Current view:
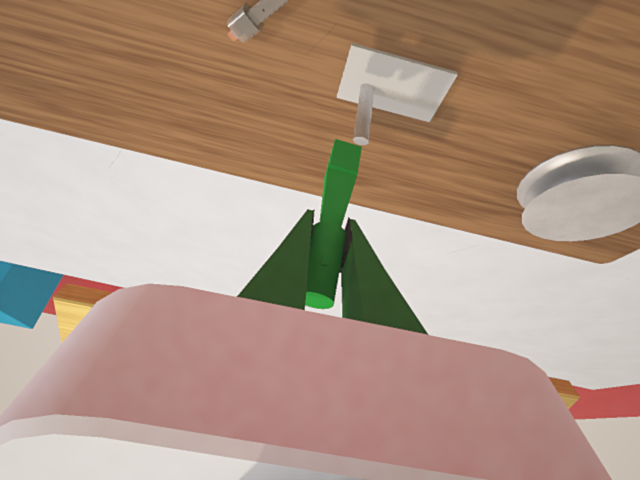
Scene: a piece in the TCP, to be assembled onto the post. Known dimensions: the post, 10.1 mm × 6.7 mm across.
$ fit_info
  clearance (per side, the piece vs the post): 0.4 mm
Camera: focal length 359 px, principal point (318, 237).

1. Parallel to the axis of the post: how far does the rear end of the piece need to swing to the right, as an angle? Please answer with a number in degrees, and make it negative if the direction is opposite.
1.7
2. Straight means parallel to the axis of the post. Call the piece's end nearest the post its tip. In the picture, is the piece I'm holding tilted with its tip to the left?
No
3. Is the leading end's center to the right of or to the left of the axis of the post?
left
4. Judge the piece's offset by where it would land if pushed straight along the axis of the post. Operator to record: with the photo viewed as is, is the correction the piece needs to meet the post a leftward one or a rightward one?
Rightward
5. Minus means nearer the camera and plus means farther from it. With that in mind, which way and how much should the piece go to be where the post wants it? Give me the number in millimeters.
+20.9 mm
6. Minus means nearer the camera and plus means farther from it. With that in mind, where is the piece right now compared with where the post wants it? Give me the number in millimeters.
-20.9 mm
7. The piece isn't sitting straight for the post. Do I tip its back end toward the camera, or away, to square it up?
Away
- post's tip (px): (360, 141)
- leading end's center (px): (345, 150)
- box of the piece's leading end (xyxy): [329, 138, 362, 162]
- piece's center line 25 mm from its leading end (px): (339, 181)
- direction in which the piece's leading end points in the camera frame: [0.17, -0.76, 0.62]
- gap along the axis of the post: 30.6 mm
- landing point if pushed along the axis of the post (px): (351, 112)
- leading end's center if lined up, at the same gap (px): (356, 177)
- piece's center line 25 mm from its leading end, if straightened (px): (340, 186)
